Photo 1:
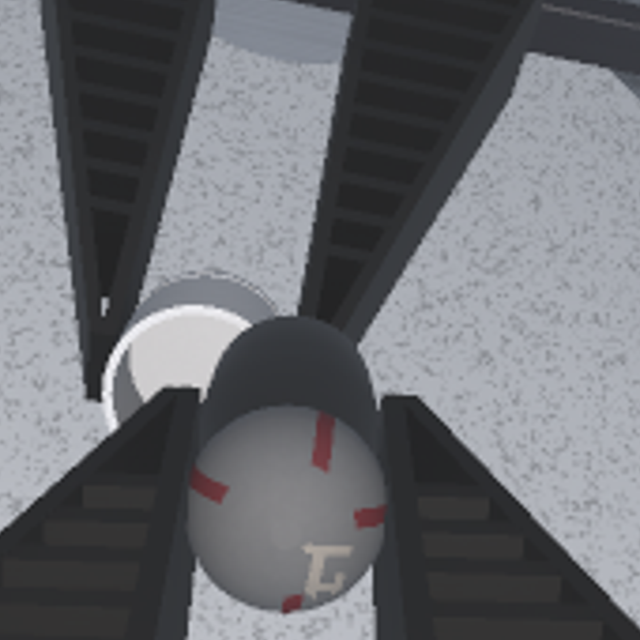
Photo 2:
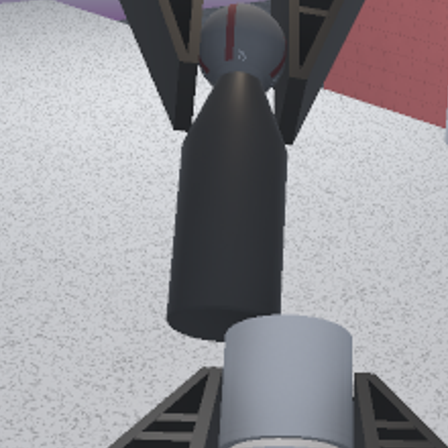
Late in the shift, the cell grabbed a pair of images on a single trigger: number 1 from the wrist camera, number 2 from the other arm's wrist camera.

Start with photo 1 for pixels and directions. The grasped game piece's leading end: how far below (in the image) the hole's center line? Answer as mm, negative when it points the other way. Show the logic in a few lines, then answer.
Leading end at (291, 394), hole at (195, 395)
Gap along the axis ≈ 1.1 mm
Pushed straight in, it lands at (291, 392)
Its miss has a component of 1.9 px up in the image
Scale that way ≈ 7.38 px/mm
Offset = 1.9 / 7.38 = 0.3 mm
Final answer: -0.3

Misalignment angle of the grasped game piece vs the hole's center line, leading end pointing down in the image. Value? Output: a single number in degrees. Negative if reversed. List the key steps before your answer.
Leading end at (291, 394)
50 mm back along its center line: (287, 482)
If it were straight, that would be at (286, 521)
The difference has a component of 38.4 px up in the image
At about 9.65 px/mm, that's 38.4 / 9.65 = 4.0 mm
Its tail end leans asin(4.0 / 50) = 5° that way, so its leading end points down in the image
Final answer: 5

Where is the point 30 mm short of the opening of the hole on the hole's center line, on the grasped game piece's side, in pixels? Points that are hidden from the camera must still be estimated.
(176, 462)

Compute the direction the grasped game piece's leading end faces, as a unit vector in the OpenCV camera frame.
[-0.05, -0.11, 0.99]

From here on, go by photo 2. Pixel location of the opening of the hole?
(289, 339)

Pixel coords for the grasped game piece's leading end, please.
(223, 326)

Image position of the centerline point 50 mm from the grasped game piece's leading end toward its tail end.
(239, 95)

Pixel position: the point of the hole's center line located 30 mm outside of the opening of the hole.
(292, 202)

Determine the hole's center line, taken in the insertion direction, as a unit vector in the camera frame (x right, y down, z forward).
[-0.01, 0.92, -0.38]

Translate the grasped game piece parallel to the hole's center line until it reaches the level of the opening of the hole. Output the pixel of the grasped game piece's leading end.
(222, 332)

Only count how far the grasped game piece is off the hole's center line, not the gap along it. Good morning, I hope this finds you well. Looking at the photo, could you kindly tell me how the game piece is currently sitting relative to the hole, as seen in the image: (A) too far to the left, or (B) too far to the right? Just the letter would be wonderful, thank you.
A
